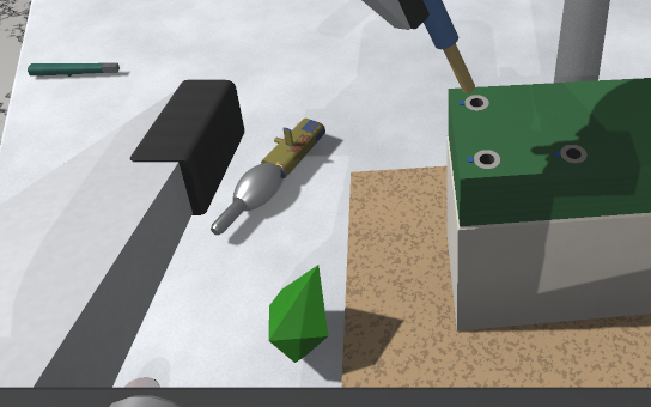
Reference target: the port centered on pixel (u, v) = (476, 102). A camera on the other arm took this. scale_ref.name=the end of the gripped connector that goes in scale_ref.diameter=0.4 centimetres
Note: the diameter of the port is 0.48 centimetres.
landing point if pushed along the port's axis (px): (468, 151)

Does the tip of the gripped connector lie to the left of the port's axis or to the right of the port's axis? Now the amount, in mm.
left, 2 mm

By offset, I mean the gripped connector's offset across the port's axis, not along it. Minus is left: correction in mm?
2 mm

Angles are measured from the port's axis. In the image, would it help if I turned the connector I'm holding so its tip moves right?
No

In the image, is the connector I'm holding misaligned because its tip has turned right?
Yes

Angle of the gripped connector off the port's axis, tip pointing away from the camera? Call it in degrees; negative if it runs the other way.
-0.4

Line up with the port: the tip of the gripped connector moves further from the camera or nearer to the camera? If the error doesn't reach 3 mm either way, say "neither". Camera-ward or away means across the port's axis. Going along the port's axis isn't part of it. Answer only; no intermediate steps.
further

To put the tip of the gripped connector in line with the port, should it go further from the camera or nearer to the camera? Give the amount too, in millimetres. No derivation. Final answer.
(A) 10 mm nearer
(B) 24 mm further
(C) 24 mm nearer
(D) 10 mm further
B
